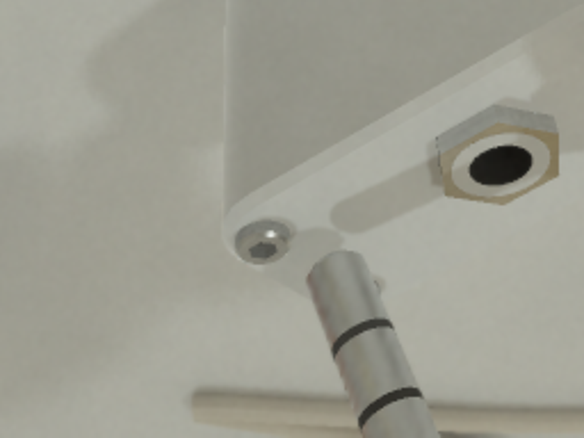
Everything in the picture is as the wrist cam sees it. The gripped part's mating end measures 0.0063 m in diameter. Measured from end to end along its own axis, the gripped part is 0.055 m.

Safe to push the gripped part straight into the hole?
No. Tilt the gripped part's rear end 15° left, pivoting on its tip. Move the gripped part 18.3 mm right and 9.4 mm towards the camera. Then push it straight in.
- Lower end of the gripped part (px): (332, 264)
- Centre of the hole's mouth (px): (501, 165)
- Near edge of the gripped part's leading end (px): (330, 252)
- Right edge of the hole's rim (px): (532, 160)
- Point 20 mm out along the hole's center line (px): (540, 351)
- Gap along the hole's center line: 1.8 mm
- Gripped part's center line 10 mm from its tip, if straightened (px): (338, 355)
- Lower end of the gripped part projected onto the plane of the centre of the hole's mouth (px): (331, 249)
